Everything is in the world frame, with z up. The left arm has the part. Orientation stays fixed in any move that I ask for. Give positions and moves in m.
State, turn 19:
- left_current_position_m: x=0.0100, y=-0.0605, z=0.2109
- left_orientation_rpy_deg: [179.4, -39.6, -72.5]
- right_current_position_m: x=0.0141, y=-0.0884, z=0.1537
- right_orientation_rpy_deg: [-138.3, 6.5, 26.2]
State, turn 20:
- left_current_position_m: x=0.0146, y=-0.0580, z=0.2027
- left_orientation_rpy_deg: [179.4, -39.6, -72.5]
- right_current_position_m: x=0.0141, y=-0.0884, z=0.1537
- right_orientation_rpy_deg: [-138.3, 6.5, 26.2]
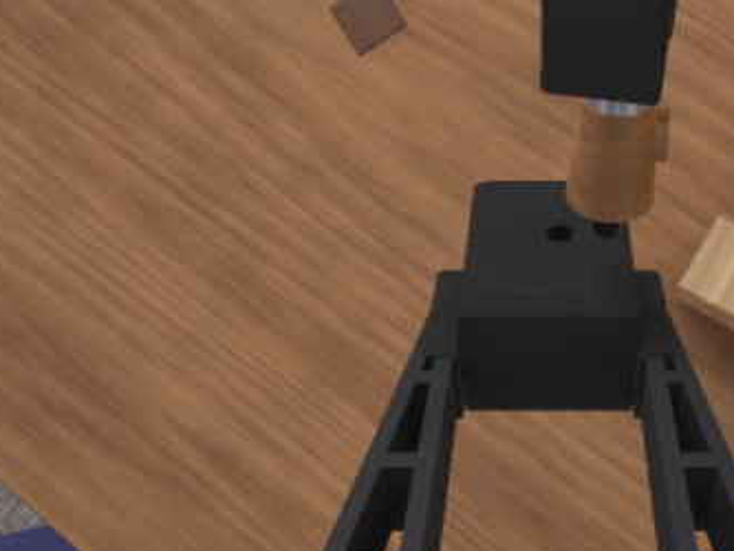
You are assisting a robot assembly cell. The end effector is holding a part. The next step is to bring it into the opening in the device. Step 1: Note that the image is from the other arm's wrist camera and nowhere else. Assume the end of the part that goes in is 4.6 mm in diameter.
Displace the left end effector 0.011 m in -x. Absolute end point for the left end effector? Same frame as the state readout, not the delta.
x=0.0036, y=-0.0580, z=0.2027
